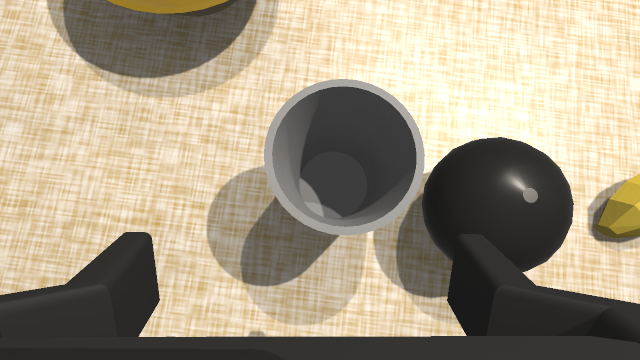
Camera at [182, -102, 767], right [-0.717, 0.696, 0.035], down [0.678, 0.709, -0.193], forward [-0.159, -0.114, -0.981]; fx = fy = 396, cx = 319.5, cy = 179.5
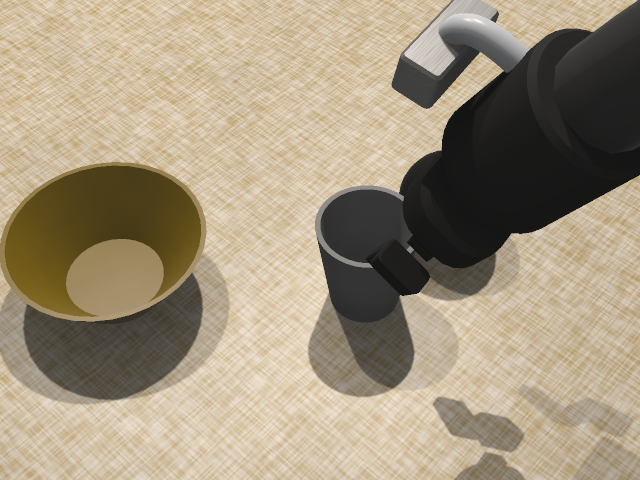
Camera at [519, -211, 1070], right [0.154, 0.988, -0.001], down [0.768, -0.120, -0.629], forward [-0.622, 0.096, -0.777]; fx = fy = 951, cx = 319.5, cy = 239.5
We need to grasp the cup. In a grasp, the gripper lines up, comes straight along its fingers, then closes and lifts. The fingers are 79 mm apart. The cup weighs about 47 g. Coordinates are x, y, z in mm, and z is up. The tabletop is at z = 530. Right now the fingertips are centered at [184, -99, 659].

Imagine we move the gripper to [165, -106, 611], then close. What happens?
The fingers miss it, and close on air.
